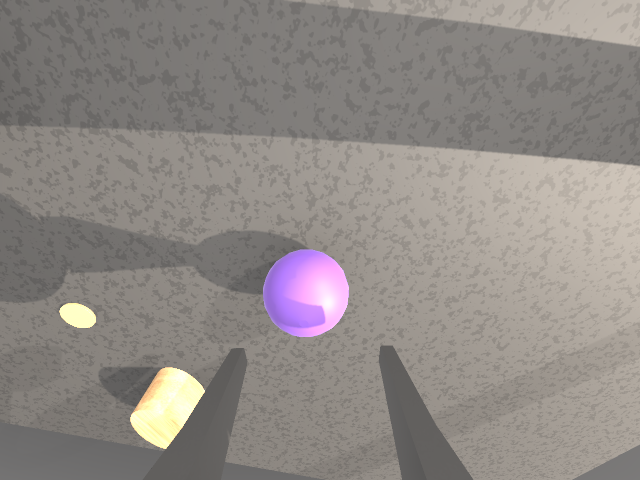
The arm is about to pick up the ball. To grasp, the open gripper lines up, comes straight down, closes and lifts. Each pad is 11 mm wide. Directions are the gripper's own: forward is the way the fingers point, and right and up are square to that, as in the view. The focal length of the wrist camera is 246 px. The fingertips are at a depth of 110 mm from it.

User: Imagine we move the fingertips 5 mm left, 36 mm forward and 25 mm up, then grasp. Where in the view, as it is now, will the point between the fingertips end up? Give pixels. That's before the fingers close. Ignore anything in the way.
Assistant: (302, 263)

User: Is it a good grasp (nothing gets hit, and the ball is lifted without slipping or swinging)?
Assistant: No
